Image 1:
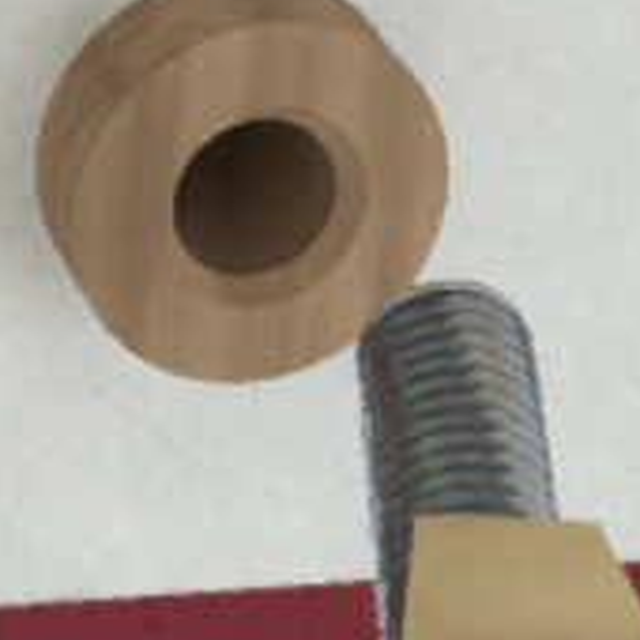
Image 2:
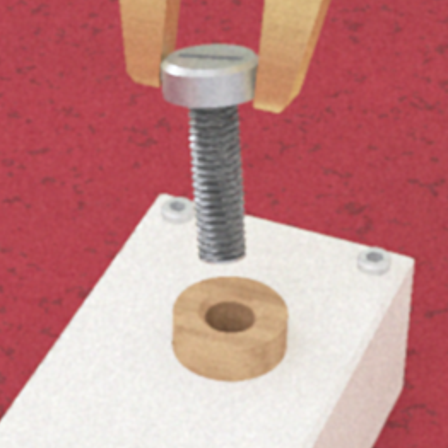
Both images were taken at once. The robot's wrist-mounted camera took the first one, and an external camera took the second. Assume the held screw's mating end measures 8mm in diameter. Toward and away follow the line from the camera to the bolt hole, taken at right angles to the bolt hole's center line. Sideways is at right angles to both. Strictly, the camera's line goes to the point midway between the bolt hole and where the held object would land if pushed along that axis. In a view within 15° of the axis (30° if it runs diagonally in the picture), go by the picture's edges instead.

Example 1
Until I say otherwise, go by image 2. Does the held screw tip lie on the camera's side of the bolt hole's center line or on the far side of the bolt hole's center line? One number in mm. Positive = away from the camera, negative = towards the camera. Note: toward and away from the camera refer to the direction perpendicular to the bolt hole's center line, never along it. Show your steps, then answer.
Image 2: tip at (222, 256), bolt hole at (230, 312)
Image 1: tip at (443, 346), bolt hole at (262, 208)
Let g be the gap along the axis, d the offset away from image 2's camera, and s the offset to the right in image 2
s ≈ -1.5 mm
In image 2 it looks 8.7 mm out along the axis: 0.77 g + 0.64 d = 8.7
In image 1 it looks 3.1 mm across the axis (right is positive): -0.95 d + 0.3 s = 3.1
Solving: g = 14.4 mm, d = -3.7 mm
Answer: -3.7
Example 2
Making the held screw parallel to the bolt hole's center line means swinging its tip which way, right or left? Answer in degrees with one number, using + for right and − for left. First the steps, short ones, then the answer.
Tip at (222, 256)
30 mm back along its center line: (211, 74)
If it were straight, that would be at (227, 100)
The difference has a component of 17.2 px left
At about 6.61 px/mm, that's 17.2 / 6.61 = 2.6 mm
Its back end leans asin(2.6 / 30) = 5° that way, so its tip points right
Answer: -5
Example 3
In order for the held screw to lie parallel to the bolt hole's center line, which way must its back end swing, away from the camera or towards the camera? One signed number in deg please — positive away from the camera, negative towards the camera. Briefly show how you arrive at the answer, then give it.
Tip at (222, 256)
30 mm back along its center line: (211, 74)
If it were straight, that would be at (227, 100)
The difference has a component of 32.8 px away from the camera
At about 3.72 px/mm, that's 32.8 / 3.72 = 8.8 mm
Its back end leans asin(8.8 / 30) = 17° that way, so its tip points towards the camera
Answer: -17
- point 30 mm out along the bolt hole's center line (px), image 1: (485, 526)
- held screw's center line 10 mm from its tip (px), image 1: (460, 491)
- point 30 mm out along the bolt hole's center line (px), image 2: (235, 162)
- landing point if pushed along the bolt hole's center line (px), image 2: (220, 326)
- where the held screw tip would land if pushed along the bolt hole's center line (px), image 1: (340, 208)
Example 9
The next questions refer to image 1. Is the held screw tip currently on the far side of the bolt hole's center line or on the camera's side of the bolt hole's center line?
far side
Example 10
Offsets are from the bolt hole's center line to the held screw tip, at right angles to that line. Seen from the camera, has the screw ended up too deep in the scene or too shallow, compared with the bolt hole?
Too deep
